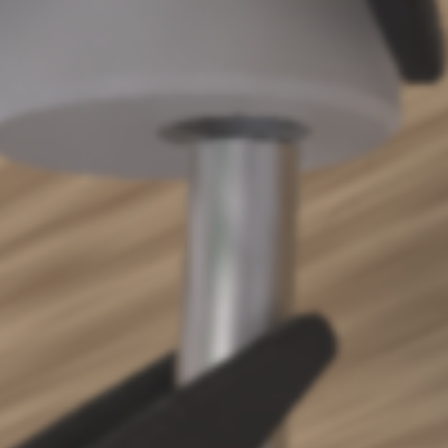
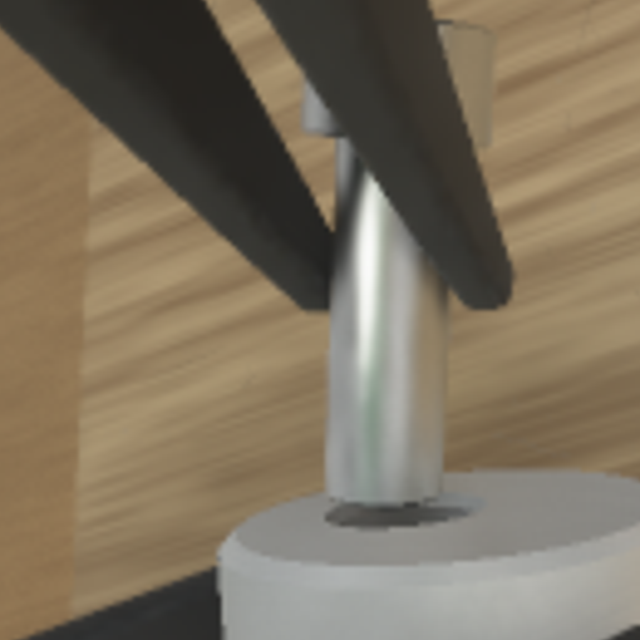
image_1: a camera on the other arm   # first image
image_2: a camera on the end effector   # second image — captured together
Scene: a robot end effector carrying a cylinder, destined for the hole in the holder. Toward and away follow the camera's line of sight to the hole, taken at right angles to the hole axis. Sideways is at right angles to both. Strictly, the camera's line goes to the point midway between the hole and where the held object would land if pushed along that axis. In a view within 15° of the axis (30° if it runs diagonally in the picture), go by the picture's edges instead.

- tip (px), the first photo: (246, 141)
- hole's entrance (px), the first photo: (235, 133)
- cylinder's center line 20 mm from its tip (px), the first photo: (236, 326)
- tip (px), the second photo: (383, 497)
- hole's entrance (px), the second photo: (407, 509)
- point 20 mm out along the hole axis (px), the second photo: (396, 321)
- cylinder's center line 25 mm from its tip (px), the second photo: (393, 261)
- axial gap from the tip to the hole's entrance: 1 mm
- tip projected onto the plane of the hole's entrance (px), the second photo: (384, 510)
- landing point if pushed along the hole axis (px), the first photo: (246, 128)
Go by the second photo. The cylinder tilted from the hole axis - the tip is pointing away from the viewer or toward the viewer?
away
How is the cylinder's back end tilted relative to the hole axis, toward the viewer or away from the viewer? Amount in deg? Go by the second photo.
toward, 2.2°
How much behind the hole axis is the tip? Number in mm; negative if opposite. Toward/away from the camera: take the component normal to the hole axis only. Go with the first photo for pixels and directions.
-2
